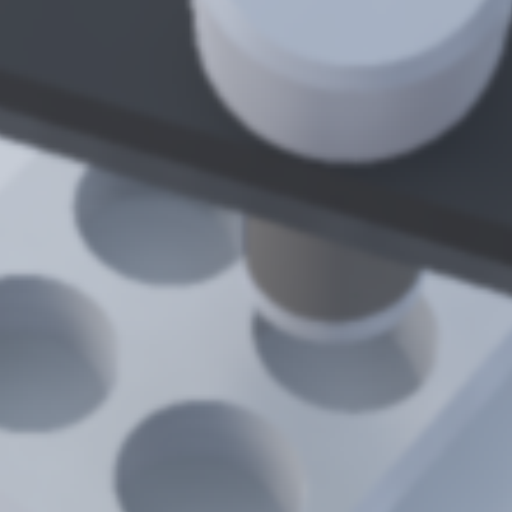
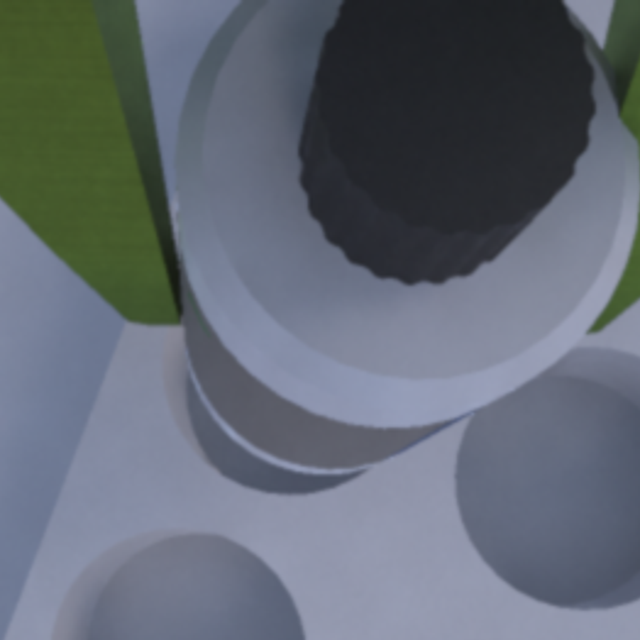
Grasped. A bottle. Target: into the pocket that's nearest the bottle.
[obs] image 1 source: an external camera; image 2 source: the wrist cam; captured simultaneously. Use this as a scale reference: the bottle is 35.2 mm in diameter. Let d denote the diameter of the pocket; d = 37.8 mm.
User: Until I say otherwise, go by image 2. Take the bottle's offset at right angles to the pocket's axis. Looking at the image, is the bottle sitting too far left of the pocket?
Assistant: No

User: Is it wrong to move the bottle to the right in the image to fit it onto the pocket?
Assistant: Yes

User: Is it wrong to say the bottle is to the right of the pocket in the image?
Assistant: No

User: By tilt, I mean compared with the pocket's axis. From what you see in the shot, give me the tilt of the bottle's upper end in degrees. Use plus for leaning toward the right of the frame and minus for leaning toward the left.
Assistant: 8°

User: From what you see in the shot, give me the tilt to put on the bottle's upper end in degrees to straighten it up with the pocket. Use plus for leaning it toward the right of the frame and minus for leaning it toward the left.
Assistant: -8°

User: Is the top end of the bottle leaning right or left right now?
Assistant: Right
